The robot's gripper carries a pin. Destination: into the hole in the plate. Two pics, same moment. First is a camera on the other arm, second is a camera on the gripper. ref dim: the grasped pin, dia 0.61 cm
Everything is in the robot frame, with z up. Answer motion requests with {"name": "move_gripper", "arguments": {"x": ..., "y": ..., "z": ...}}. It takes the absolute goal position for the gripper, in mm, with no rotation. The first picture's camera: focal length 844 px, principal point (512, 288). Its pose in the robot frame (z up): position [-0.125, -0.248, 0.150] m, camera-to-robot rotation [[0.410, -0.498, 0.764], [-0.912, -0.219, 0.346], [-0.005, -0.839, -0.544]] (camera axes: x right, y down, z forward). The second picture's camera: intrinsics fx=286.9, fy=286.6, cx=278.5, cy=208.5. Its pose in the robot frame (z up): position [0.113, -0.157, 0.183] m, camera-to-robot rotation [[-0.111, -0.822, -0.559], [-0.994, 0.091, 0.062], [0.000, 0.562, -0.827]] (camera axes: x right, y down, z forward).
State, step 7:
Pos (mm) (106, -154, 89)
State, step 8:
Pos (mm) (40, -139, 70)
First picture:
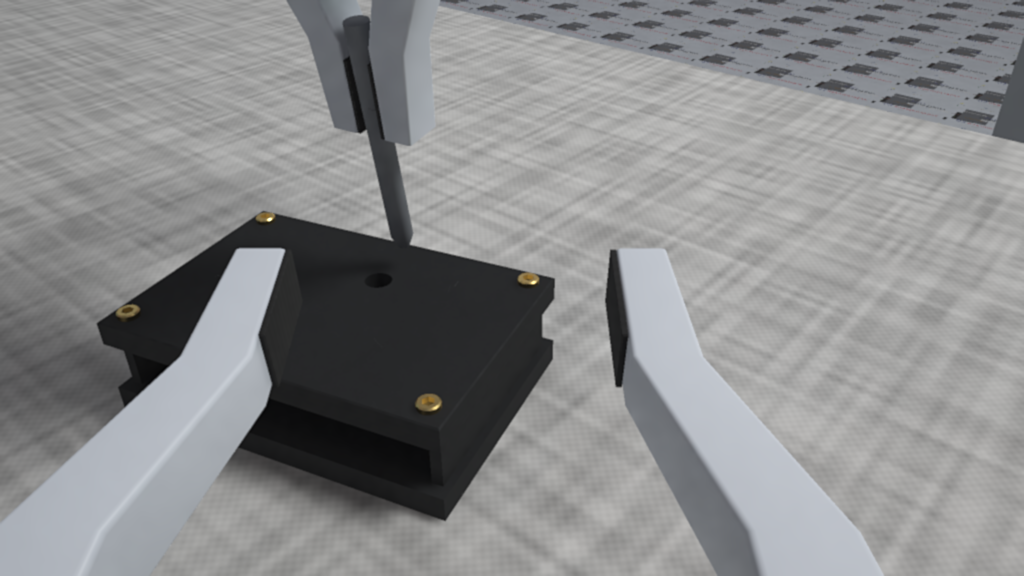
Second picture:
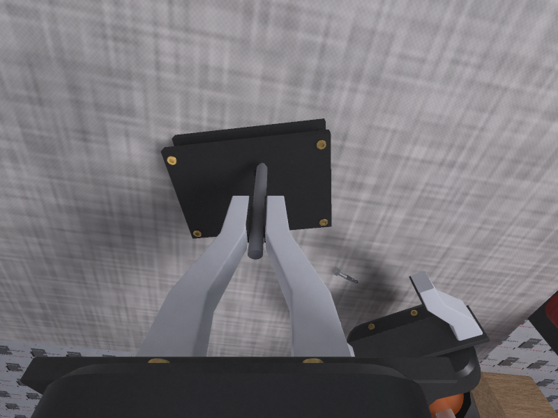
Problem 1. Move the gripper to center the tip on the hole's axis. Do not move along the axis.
{"name": "move_gripper", "arguments": {"x": 31, "y": -136, "z": 70}}
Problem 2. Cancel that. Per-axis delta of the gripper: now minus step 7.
(-66, 15, -19)
